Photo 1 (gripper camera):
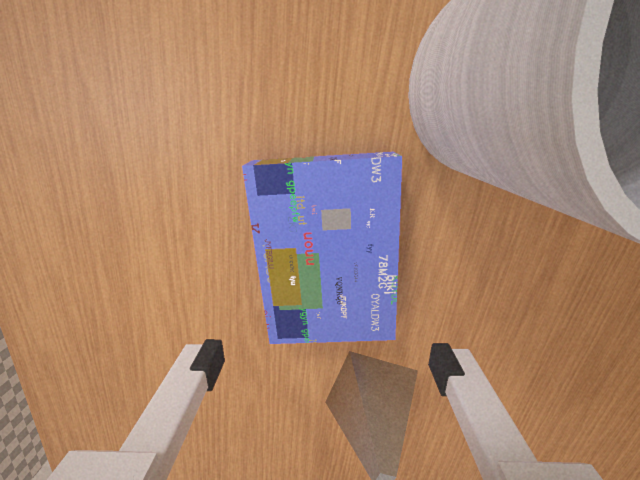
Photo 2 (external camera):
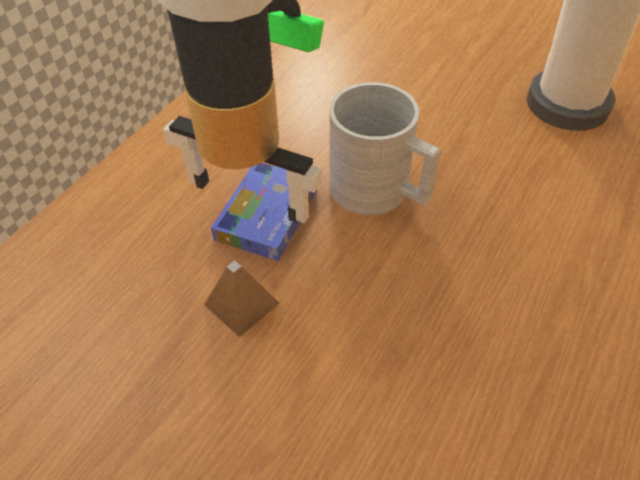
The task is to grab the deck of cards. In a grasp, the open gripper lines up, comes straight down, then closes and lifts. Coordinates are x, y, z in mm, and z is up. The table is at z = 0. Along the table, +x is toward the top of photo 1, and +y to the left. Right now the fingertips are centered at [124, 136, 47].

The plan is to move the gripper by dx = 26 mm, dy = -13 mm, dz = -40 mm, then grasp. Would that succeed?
No

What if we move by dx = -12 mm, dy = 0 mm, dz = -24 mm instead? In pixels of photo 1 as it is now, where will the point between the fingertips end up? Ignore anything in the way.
[326, 336]

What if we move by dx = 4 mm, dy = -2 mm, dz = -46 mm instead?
[330, 284]
